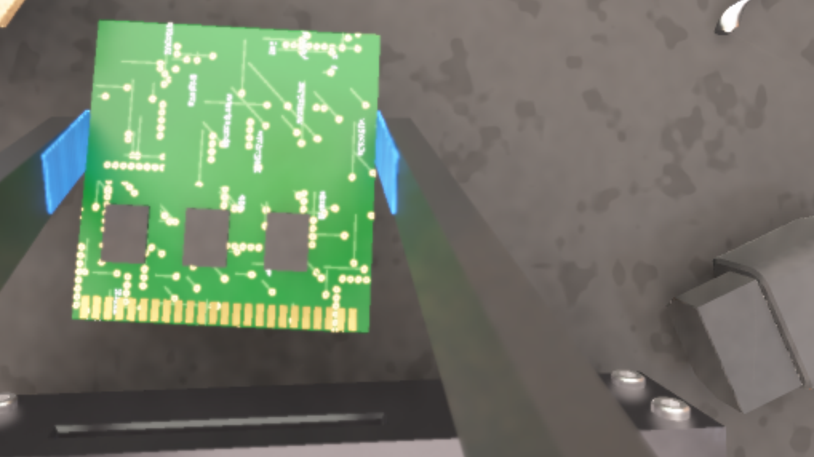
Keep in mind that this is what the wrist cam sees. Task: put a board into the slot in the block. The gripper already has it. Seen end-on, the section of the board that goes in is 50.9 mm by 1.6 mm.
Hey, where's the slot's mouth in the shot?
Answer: [221, 425]
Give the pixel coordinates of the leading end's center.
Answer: [221, 325]
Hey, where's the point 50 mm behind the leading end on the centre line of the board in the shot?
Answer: [239, 42]
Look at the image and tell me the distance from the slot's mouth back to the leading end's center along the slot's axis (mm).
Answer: 14 mm
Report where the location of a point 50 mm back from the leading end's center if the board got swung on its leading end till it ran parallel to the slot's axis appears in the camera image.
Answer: [219, 37]
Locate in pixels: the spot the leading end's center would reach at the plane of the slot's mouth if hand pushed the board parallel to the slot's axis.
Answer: [221, 405]
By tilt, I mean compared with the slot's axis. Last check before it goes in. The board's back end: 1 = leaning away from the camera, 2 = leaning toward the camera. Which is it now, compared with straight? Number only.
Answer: 1
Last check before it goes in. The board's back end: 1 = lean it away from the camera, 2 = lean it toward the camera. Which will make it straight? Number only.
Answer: 2
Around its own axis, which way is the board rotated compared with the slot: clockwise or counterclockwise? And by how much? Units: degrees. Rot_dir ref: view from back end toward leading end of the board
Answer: Clockwise, 3 deg
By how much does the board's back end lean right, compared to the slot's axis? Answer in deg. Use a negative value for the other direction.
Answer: 4
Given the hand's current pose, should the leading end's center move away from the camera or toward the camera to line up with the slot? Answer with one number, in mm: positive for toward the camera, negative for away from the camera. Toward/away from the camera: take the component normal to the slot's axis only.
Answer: 8
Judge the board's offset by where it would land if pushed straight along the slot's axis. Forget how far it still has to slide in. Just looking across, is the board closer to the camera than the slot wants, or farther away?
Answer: farther away
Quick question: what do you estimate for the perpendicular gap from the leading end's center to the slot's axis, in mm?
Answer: 8 mm
